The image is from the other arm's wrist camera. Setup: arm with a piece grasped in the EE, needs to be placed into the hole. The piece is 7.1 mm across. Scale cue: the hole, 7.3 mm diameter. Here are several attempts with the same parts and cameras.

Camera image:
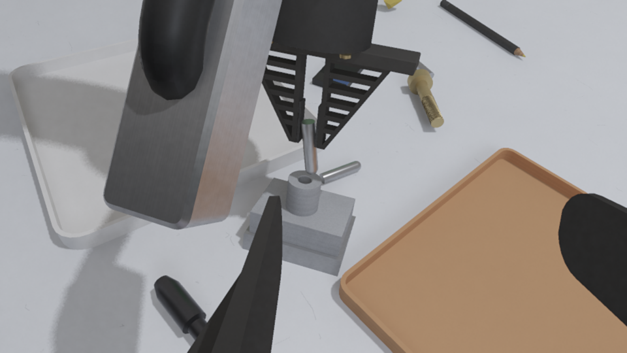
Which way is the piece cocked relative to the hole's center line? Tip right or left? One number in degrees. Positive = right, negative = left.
10
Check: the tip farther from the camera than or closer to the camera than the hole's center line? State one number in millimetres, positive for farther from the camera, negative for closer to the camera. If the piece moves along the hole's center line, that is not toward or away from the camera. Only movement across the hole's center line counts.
-0.1
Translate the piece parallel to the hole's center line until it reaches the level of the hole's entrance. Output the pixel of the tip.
[311, 180]

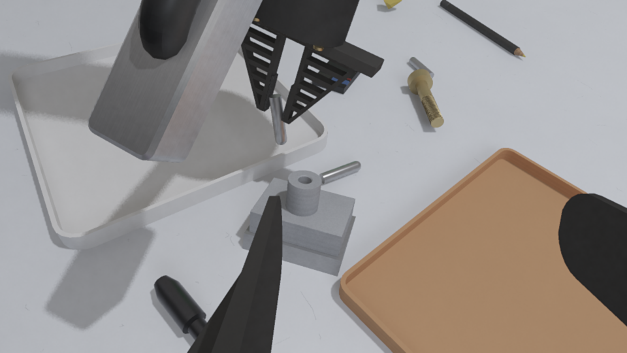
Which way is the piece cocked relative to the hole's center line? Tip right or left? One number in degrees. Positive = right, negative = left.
12
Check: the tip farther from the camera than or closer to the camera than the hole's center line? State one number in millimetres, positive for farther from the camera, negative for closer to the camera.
31.0
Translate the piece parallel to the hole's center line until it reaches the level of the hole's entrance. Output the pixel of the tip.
[281, 147]

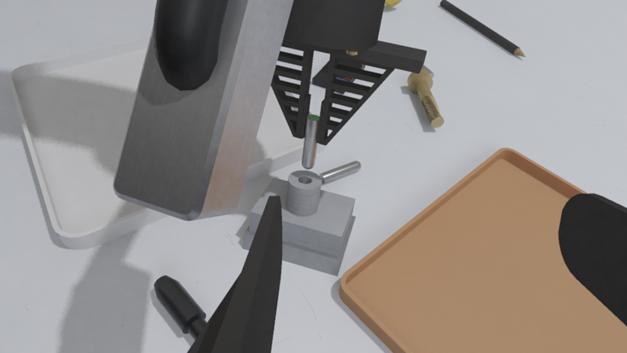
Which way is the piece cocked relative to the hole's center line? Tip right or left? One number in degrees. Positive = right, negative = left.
0
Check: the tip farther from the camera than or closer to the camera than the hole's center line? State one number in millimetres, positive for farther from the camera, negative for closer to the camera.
1.9
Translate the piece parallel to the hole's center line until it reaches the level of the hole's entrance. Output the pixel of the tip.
[306, 177]

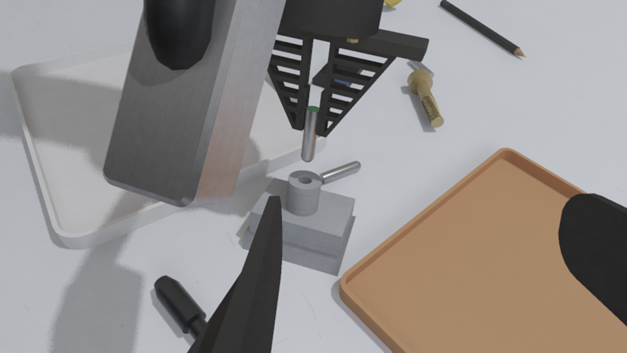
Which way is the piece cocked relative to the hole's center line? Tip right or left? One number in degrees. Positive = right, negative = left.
0
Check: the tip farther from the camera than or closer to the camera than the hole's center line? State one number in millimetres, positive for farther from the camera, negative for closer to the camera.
0.0
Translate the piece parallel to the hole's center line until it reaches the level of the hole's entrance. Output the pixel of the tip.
[304, 179]

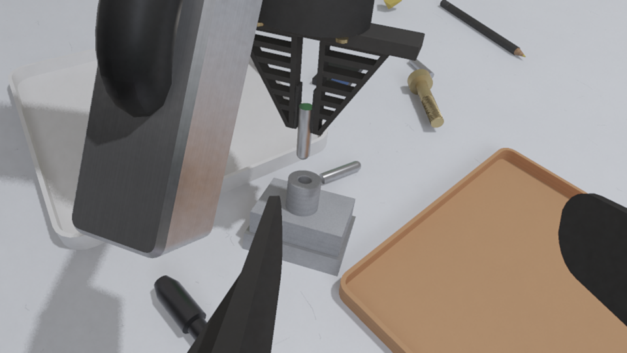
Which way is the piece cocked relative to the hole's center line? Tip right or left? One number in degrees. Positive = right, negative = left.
2
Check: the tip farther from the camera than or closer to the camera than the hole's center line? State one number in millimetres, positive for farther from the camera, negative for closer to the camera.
-3.5
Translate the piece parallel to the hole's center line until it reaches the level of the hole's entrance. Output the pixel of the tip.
[300, 182]

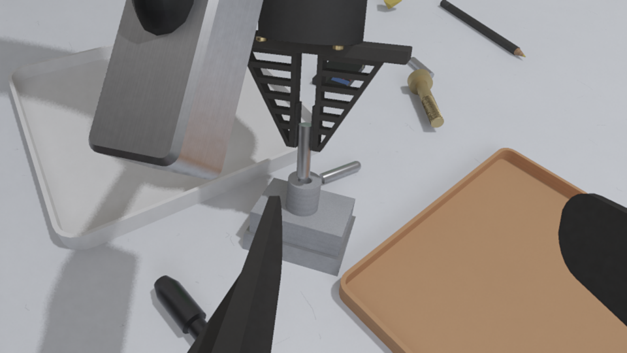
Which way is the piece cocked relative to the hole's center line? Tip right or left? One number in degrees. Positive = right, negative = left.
3
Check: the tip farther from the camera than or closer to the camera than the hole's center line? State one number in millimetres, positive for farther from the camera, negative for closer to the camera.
-5.5
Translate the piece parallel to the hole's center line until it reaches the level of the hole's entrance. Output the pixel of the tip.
[302, 185]

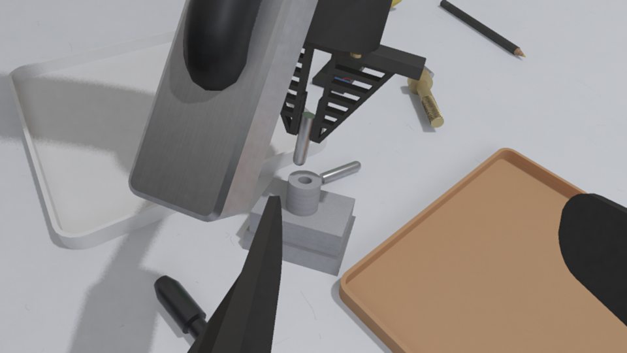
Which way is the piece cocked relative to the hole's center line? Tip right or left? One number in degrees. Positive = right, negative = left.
-5
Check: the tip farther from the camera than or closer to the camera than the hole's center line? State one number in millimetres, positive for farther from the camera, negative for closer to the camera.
3.5
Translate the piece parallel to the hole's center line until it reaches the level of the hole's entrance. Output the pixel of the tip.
[297, 174]
